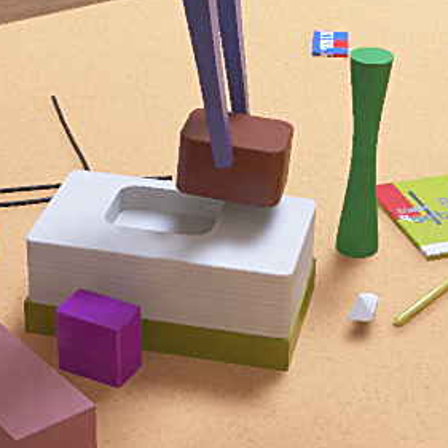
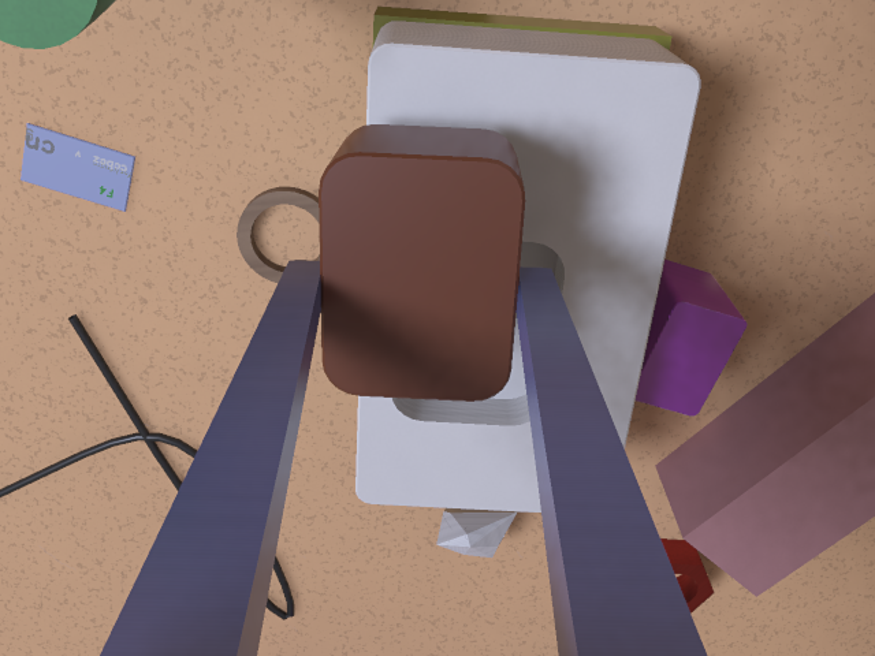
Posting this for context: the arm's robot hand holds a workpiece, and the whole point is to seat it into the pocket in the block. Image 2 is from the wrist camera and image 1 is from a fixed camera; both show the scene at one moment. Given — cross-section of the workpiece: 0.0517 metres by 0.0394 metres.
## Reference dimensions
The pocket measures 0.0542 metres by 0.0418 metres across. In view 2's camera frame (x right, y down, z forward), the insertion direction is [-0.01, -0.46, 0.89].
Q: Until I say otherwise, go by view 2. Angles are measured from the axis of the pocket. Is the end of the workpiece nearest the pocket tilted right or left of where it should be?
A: right
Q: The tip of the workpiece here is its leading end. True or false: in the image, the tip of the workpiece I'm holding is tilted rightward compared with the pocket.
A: True
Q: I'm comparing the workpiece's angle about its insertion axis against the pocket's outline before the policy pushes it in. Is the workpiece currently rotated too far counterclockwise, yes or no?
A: Yes.
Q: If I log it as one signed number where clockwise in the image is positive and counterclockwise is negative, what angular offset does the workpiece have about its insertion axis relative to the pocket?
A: -2°
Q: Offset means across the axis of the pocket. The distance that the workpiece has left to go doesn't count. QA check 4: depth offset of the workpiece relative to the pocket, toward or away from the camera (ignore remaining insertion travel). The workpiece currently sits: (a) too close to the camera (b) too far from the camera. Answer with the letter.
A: a
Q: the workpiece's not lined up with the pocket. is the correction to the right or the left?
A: to the right
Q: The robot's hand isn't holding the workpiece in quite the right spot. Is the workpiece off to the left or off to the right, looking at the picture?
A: It's off to the left.
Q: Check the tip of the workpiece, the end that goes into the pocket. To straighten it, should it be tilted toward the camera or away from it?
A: Toward the camera
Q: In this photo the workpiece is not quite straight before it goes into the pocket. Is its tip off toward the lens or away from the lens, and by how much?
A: Away from the lens, 4°
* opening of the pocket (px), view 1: [164, 209]
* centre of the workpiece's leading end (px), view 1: [231, 184]
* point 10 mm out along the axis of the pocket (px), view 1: [164, 191]
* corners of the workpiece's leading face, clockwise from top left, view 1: [190, 159], [287, 176], [276, 209], [173, 192]
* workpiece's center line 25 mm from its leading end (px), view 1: [236, 138]
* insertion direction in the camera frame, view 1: [-0.02, 0.87, 0.49]
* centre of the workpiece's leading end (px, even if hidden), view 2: [425, 239]
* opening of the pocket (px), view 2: [474, 336]
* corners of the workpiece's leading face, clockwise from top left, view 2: [342, 125], [516, 132], [501, 342], [344, 335]
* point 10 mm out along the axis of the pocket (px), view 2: [476, 355]
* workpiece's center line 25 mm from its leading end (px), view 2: [420, 277]
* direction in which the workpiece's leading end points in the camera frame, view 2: [0.03, -0.40, 0.91]
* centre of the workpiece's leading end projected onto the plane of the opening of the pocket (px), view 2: [426, 222]
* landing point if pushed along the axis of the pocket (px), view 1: [231, 203]
